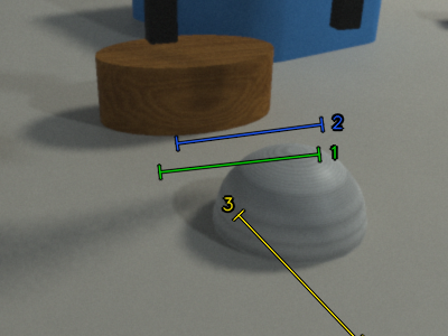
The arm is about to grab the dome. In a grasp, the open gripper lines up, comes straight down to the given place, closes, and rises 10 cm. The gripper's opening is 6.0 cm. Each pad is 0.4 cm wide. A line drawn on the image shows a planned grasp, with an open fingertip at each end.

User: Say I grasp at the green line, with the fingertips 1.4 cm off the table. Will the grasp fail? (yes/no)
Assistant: yes
